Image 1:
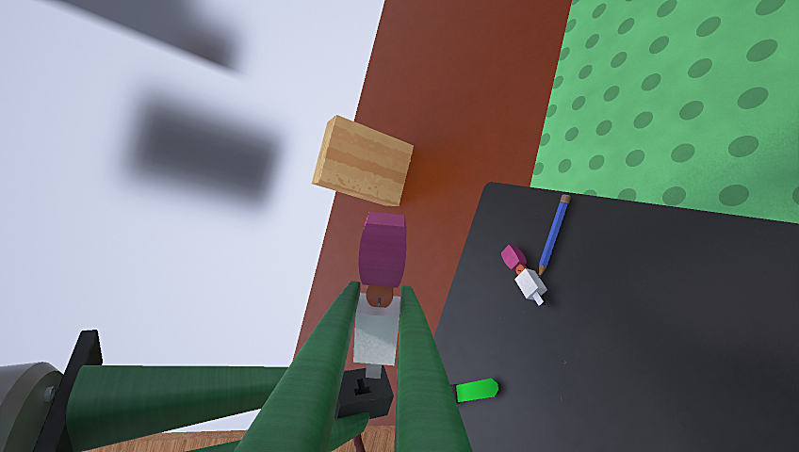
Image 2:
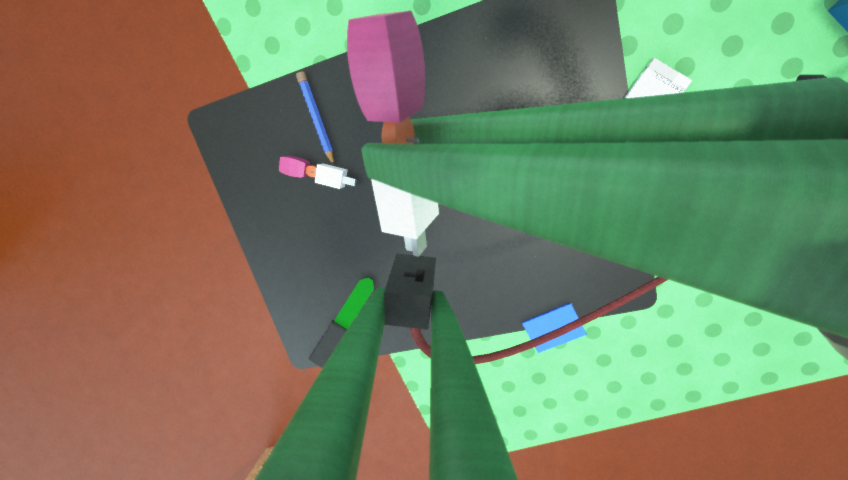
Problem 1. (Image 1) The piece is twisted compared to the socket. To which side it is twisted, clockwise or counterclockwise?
Clockwise
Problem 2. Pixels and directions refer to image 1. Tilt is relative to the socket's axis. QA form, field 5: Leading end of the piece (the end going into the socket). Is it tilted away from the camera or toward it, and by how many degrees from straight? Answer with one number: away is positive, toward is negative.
-6°
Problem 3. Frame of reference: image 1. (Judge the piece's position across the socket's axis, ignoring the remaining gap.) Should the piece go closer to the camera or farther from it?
Closer
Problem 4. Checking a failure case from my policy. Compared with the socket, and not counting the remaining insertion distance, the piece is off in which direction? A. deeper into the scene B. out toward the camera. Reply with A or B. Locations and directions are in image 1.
A
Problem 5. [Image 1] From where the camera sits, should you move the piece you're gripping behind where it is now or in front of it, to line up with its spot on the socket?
In front
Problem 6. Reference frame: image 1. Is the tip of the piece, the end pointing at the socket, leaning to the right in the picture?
Yes
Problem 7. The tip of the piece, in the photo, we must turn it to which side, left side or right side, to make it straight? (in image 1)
left
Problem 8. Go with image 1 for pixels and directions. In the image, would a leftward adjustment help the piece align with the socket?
Yes
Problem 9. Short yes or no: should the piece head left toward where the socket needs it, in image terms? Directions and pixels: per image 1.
Yes
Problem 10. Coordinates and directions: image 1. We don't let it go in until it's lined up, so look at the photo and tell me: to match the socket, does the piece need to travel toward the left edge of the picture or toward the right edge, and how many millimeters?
Toward the left edge, 3.9 mm
